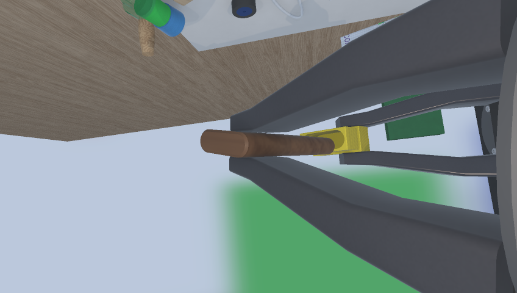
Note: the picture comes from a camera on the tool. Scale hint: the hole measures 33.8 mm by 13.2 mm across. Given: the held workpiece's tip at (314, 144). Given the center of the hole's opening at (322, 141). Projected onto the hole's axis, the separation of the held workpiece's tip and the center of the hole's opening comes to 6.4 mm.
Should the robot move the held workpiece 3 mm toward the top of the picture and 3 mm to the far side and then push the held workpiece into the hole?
Not yet. That move goes the wrong way. Roll the held workpiece 12° counterclockwise, as seen from its rear end. Shift the held workpiece 3 mm toward the top of the picture and 3 mm to the near side. Then guide it straight in.
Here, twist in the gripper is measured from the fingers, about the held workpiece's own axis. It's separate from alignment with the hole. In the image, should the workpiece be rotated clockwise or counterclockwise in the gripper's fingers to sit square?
counterclockwise
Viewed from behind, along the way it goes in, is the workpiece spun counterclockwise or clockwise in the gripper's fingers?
clockwise
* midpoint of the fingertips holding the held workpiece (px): (249, 143)
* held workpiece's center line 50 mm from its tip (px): (272, 143)
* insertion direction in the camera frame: [0.65, 0.02, 0.76]
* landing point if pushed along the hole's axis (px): (318, 144)
